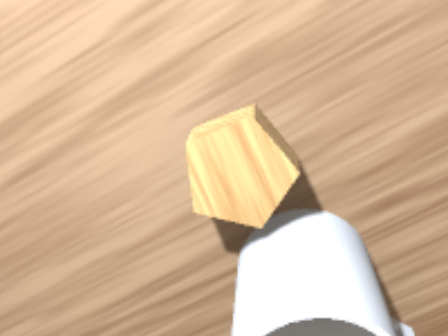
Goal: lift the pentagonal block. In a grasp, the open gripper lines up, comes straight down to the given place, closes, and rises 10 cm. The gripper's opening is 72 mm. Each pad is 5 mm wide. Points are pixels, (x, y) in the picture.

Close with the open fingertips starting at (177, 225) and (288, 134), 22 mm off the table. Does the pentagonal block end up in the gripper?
Yes.
